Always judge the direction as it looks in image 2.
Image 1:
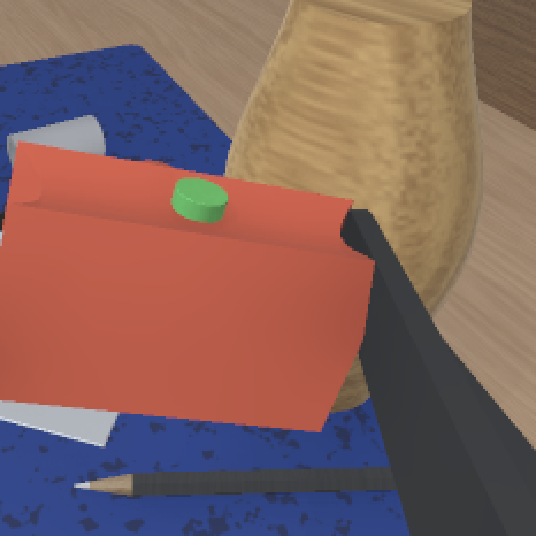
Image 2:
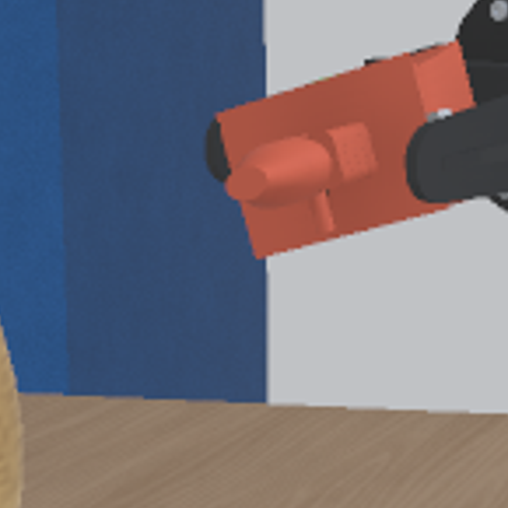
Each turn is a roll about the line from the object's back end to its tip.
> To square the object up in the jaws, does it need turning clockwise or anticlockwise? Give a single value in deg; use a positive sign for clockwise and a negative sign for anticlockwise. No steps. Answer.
15
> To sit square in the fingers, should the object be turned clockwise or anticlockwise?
Clockwise
